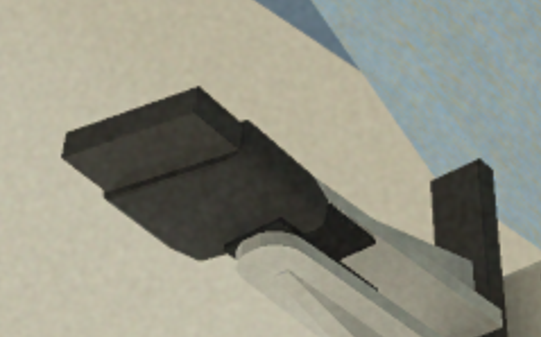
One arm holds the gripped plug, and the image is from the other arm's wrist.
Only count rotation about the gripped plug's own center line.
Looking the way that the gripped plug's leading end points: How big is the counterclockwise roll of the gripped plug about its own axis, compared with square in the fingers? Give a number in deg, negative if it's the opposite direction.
9

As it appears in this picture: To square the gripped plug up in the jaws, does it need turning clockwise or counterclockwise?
counterclockwise

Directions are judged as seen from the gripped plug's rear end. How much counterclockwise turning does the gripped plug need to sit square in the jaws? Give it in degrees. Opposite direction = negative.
-9

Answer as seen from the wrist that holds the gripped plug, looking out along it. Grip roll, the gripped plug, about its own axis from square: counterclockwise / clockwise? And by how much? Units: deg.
counterclockwise, 9°
